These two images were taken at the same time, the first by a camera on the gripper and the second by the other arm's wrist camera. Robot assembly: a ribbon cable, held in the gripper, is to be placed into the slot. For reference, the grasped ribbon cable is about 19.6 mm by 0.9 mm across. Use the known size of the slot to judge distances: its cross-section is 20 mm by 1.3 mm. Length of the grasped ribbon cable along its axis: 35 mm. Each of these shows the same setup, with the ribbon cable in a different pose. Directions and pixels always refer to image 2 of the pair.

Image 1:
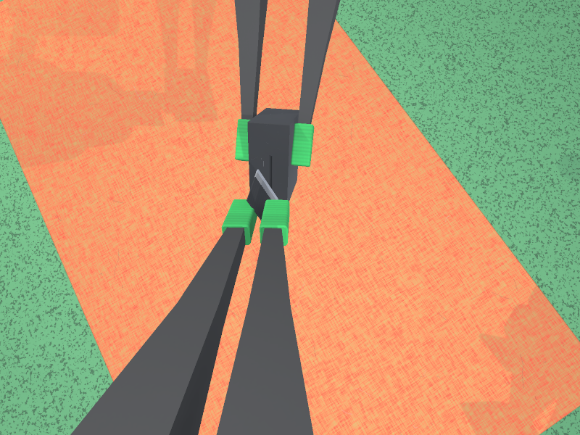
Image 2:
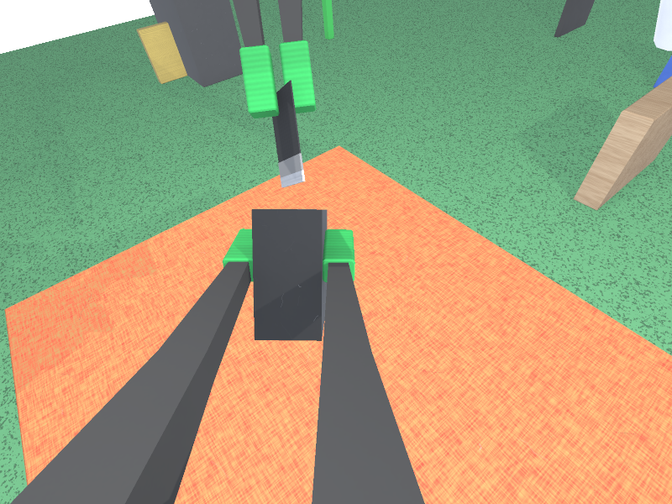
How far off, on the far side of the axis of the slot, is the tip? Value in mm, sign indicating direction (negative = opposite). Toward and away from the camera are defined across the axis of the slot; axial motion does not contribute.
2.5
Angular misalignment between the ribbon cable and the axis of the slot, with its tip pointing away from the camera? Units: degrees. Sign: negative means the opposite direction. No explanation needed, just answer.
-1
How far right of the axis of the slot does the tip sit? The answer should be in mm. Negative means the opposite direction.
-0.4
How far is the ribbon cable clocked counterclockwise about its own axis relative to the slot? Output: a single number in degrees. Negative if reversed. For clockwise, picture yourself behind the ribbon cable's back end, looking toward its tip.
33

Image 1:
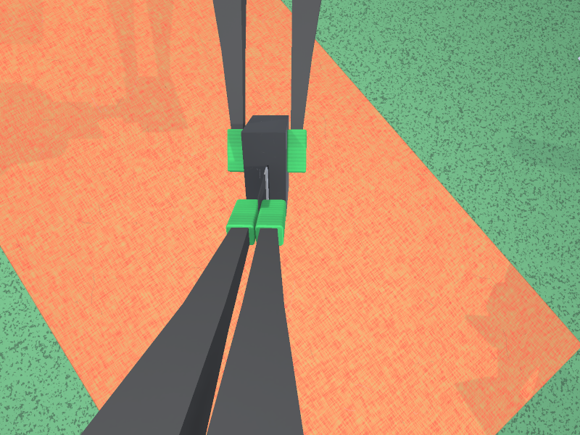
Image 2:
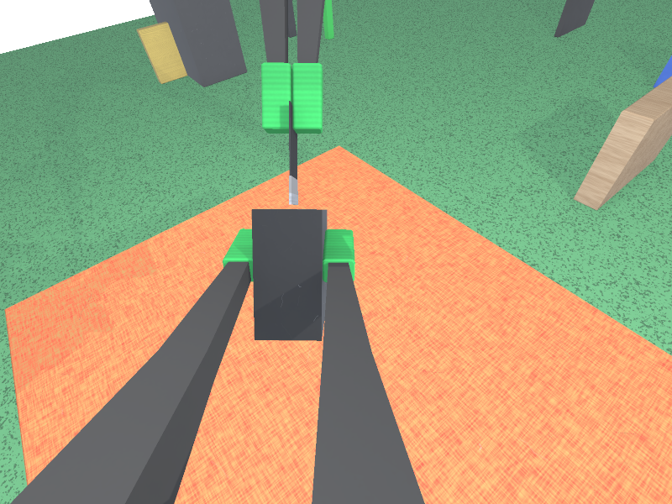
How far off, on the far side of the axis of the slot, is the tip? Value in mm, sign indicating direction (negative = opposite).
0.0
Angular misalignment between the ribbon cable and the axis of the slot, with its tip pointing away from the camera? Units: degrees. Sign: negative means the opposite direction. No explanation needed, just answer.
0
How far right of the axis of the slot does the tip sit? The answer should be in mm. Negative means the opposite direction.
0.0
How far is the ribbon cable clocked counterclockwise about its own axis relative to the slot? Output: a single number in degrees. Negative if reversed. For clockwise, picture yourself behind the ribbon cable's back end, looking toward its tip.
0

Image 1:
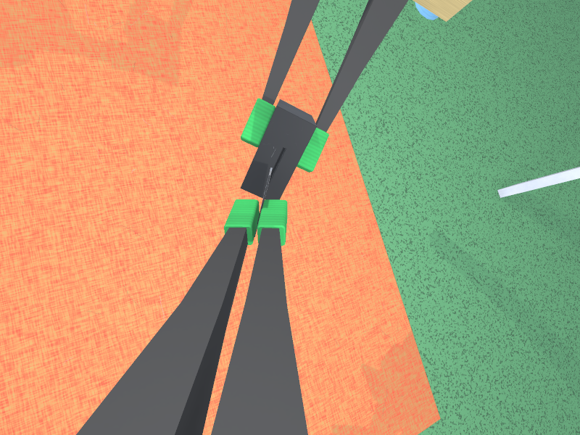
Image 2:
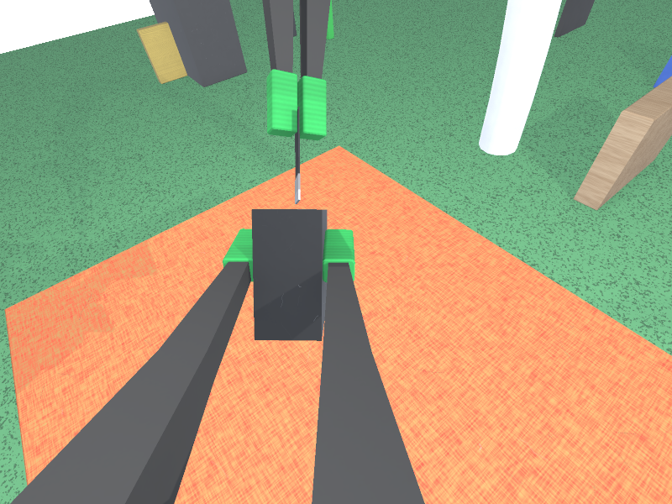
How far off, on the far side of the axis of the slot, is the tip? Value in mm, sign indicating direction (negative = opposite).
10.5
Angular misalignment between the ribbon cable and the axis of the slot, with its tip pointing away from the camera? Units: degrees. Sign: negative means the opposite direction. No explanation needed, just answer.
-4
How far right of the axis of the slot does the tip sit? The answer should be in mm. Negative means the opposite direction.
1.4
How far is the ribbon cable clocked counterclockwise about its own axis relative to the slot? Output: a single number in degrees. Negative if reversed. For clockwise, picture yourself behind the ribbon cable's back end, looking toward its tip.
11

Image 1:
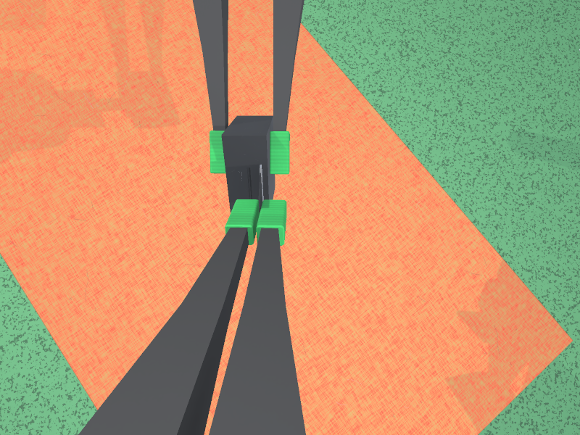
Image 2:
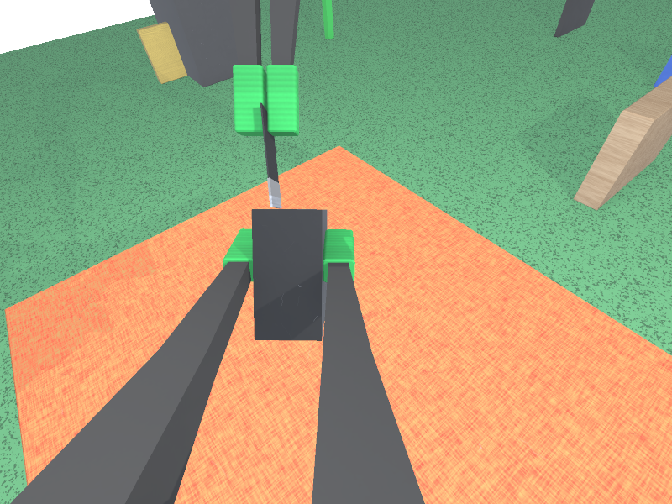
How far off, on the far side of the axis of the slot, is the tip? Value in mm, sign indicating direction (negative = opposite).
-1.4
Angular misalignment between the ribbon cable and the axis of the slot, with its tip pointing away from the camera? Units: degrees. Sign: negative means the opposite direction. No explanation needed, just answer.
-3
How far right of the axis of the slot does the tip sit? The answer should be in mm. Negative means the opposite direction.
-6.6
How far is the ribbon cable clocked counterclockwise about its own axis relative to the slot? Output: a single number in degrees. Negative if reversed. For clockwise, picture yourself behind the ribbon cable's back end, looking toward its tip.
0

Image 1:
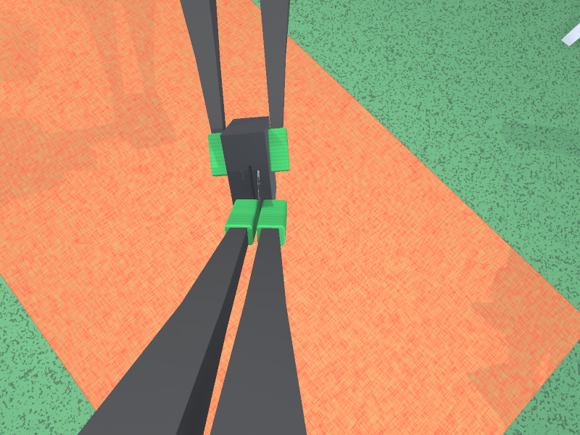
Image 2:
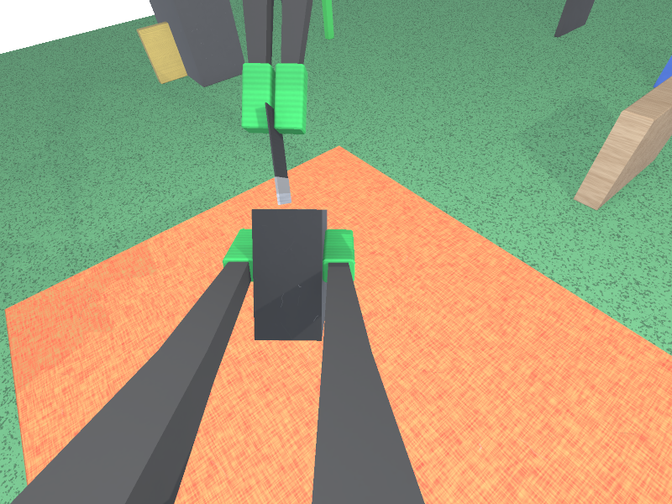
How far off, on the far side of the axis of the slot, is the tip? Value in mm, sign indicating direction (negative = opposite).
2.3
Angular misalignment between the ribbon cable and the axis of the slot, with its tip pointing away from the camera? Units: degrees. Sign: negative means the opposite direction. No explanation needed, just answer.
2
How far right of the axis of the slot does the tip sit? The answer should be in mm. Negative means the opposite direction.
-3.3
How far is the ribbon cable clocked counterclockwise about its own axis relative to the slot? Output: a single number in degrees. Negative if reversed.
-4
